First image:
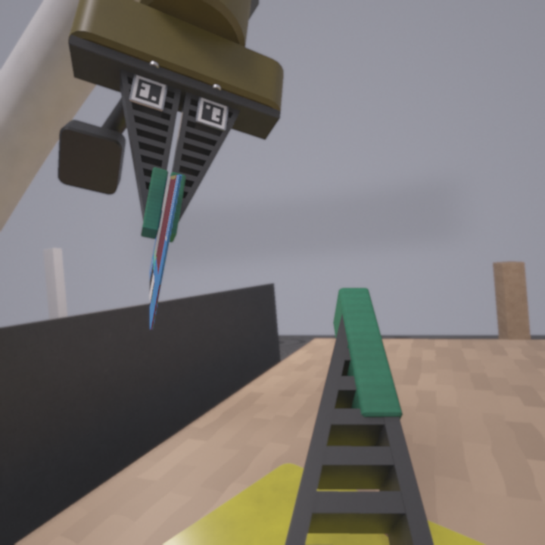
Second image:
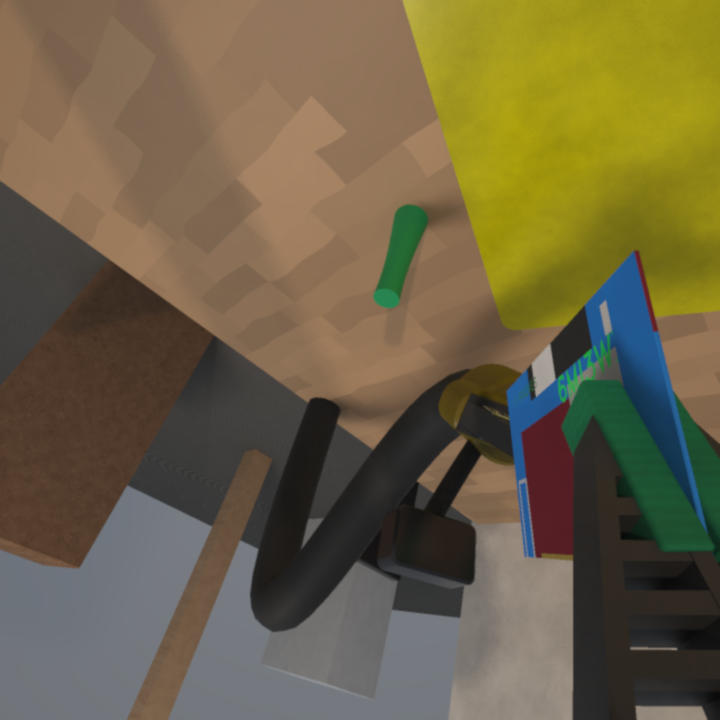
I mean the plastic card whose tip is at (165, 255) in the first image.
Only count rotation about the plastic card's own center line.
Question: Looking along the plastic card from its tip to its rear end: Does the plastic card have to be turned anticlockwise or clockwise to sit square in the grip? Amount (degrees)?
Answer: 0°
